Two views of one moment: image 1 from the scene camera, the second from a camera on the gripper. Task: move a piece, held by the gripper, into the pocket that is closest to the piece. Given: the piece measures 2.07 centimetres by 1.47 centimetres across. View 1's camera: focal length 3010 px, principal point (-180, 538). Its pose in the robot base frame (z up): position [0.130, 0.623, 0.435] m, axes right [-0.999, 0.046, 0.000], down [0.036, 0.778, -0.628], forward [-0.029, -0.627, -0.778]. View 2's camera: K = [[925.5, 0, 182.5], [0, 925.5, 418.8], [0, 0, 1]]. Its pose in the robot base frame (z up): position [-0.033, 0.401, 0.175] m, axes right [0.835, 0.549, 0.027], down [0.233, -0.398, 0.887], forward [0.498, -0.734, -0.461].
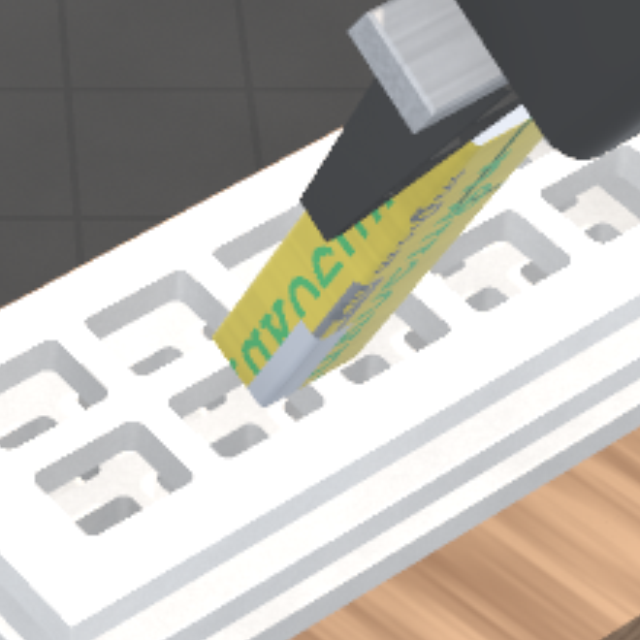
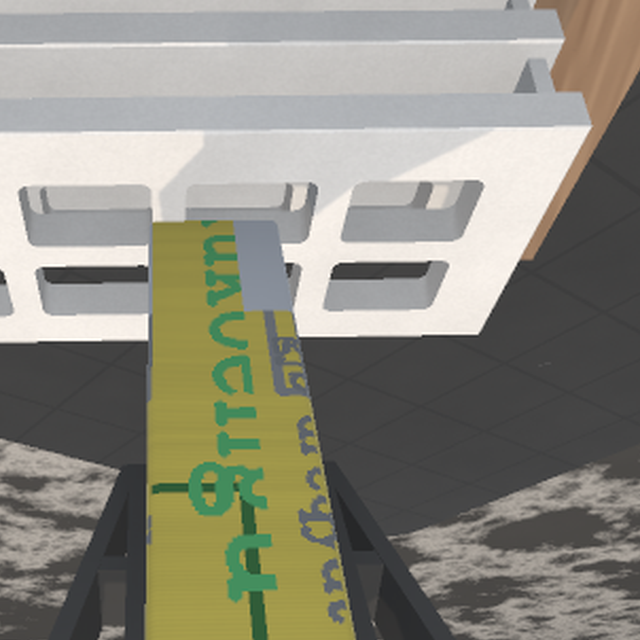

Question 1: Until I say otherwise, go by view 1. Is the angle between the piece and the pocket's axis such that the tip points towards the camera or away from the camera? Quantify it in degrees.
away, 14°
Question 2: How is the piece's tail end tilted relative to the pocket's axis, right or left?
right
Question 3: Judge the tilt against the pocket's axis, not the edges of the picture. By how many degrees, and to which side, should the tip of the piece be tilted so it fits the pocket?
15° to the right
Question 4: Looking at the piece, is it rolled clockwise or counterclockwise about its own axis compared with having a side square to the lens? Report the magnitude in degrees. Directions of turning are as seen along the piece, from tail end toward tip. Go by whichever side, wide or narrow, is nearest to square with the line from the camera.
clockwise, 19°
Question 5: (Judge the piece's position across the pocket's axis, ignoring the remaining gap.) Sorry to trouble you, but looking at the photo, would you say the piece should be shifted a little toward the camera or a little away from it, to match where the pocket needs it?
toward
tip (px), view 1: (285, 345)
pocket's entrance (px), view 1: (246, 401)
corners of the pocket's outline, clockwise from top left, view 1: (162, 401), (265, 343), (329, 402), (226, 462)
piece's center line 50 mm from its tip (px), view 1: (404, 195)
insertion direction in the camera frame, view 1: [0.00, 0.63, 0.78]
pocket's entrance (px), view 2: (249, 215)
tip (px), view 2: (212, 259)
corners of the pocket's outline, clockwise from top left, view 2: (186, 184), (320, 182), (307, 243), (184, 245)
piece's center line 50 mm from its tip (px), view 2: (231, 479)
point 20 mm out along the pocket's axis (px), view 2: (257, 313)
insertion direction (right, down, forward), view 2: [-0.03, -0.89, 0.46]
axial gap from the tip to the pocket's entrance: 9.3 mm
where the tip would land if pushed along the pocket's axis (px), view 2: (210, 215)
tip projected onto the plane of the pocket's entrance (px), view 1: (278, 384)
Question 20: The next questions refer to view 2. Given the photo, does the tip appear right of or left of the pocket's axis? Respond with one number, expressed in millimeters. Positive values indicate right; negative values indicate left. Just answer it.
-6.6
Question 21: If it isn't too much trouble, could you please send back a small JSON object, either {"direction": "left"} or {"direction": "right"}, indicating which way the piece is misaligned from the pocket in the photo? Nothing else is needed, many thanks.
{"direction": "left"}
